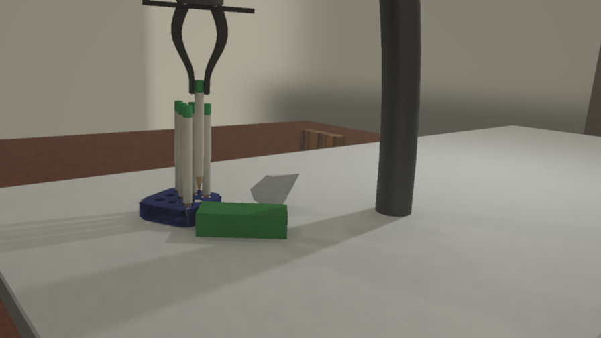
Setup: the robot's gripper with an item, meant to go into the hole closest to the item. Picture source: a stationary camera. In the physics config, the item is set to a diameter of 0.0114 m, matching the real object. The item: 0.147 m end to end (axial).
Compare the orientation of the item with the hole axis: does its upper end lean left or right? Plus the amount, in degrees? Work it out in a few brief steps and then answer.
Lower end at (199, 194)
50 mm back along its center line: (199, 156)
If it were straight, that would be at (199, 156)
The difference has a component of 0.0 px right
At about 0.8 px/mm, that's 0.0 / 0.8 = 0.0 mm
Its upper end leans asin(0.0 / 50) = 0° that way
Answer: 0°
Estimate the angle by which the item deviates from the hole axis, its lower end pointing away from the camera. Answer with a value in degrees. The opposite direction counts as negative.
0
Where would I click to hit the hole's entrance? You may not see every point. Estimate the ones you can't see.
(197, 200)
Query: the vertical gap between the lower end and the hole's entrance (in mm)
7.9 mm
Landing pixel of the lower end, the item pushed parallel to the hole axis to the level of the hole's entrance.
(199, 200)
